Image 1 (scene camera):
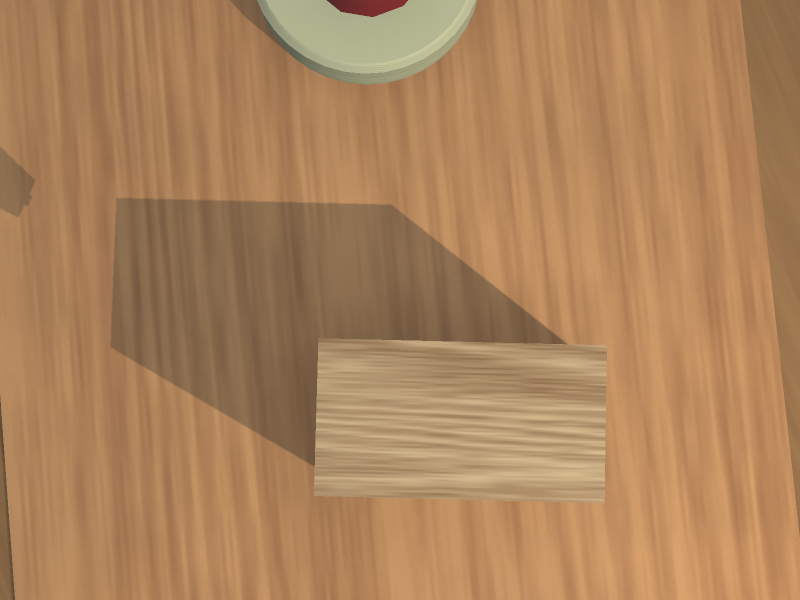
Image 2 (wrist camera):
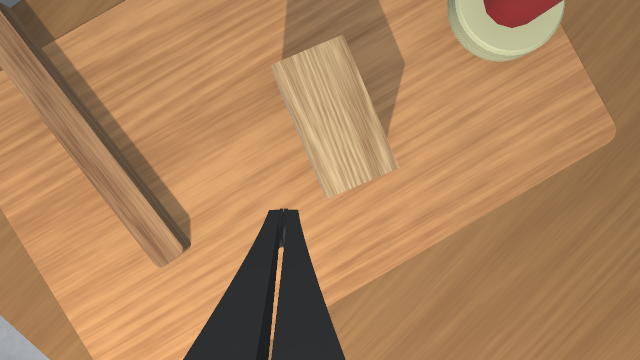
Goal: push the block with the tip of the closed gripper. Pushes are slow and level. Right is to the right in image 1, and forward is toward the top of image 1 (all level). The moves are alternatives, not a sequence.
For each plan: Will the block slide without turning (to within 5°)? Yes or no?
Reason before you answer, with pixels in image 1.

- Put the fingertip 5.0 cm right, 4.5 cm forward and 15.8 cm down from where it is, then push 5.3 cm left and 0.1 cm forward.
Center of mass: (455, 415)
Path: (686, 418) to (547, 415)
The line of the push goes through the center of mass.
That leaves almost no lever to turn it.
Answer: Yes

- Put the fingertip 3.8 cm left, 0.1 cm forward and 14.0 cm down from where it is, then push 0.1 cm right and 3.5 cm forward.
Center of mass: (455, 415)
Path: (453, 543) to (455, 444)
The line of the push goes through the center of mass.
That leaves almost no lever to turn it.
Answer: Yes

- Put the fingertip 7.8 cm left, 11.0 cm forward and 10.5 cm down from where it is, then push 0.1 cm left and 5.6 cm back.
Center of mass: (455, 415)
Path: (338, 232) to (333, 401)
Looking along the push, its line passes 4.2 cm right of the center of mass.
Pushing on the right turns it counterclockwise.
Answer: No

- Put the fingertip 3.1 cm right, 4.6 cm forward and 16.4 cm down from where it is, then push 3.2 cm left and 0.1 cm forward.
Center of mass: (455, 415)
Path: (632, 416) to (548, 414)
The line of the push goes through the center of mass.
That leaves almost no lever to turn it.
Answer: Yes

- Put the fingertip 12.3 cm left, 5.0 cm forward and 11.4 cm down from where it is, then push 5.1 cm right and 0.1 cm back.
Center of mass: (455, 415)
Path: (208, 410) to (359, 413)
Looking along the push, its line passes 0.1 cm left of the center of mass.
That leaves almost no lever to turn it.
Answer: Yes

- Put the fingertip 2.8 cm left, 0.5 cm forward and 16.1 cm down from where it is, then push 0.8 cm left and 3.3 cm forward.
Center of mass: (455, 415)
Path: (479, 524) to (458, 436)
The line of the push goes through the center of mass.
That leaves almost no lever to turn it.
Answer: Yes
